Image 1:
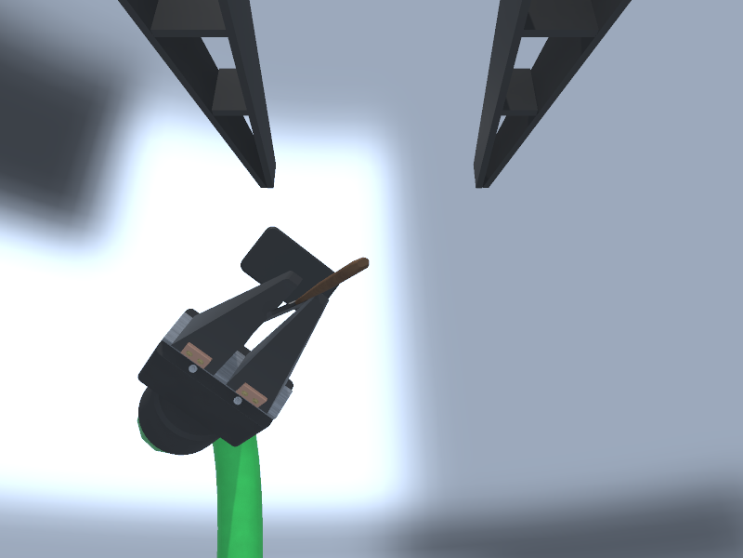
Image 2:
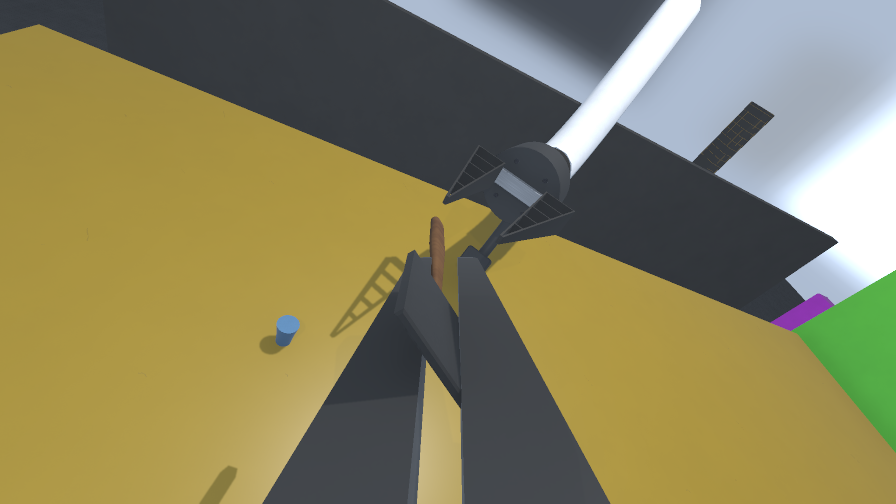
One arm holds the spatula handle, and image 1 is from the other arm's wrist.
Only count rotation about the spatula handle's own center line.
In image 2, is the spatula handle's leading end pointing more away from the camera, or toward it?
away

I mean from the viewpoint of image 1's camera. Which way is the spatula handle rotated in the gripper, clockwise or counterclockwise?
clockwise
